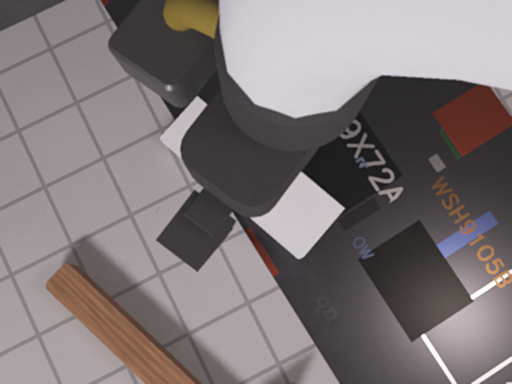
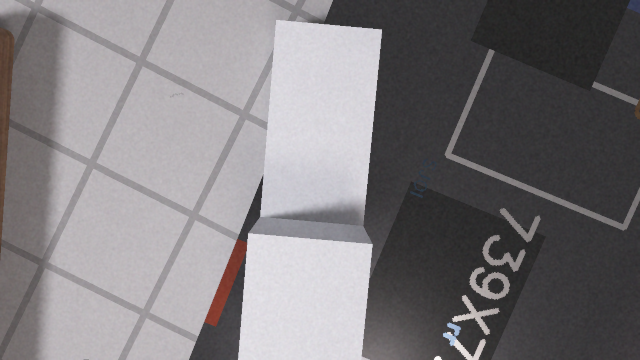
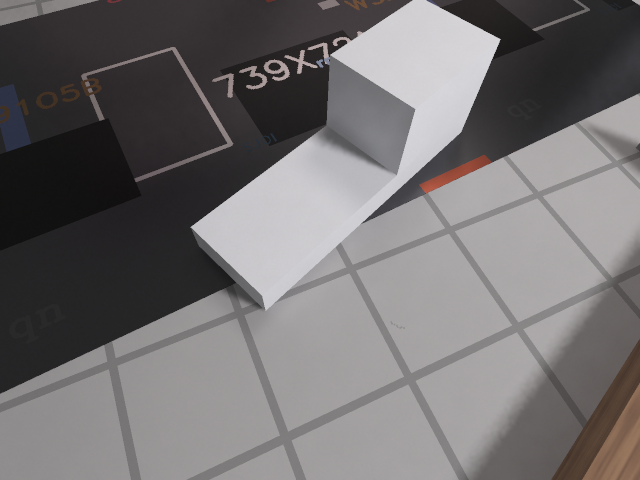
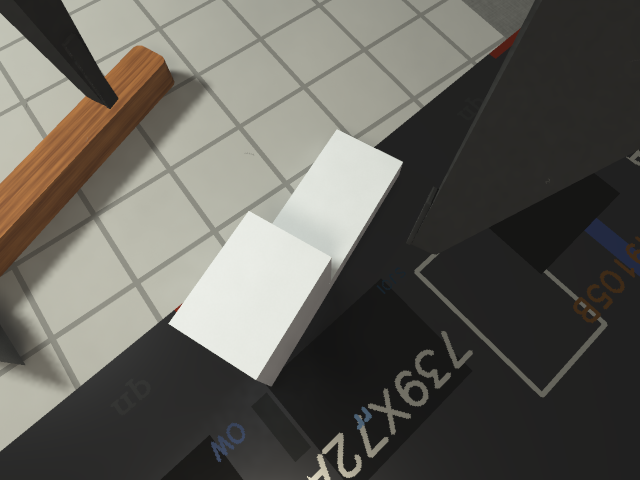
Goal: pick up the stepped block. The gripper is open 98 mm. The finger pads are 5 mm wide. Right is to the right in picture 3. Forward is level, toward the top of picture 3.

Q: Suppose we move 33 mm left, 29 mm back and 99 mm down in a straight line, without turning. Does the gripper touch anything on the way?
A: No.
